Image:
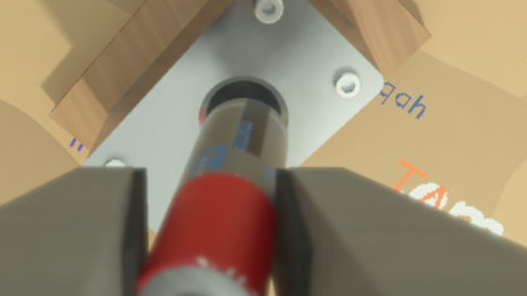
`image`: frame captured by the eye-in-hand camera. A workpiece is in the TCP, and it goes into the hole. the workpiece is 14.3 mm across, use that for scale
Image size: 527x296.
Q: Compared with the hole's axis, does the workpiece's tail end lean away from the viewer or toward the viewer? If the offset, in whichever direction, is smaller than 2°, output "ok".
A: ok
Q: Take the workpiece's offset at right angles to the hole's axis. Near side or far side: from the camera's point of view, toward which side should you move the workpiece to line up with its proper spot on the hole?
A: Far side
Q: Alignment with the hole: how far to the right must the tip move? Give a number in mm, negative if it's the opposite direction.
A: -0.4
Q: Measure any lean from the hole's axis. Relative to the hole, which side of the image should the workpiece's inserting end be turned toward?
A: Left
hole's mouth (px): (243, 119)
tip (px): (244, 139)
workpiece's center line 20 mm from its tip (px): (230, 193)
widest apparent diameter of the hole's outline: 76 px
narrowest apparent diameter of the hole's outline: 72 px
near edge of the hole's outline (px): (244, 82)
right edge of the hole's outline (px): (281, 120)
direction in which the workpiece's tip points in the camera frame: [0.16, -0.48, 0.86]
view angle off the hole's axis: 20°
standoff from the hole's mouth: 24.1 mm
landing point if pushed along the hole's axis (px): (246, 92)
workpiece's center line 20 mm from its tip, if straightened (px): (242, 193)
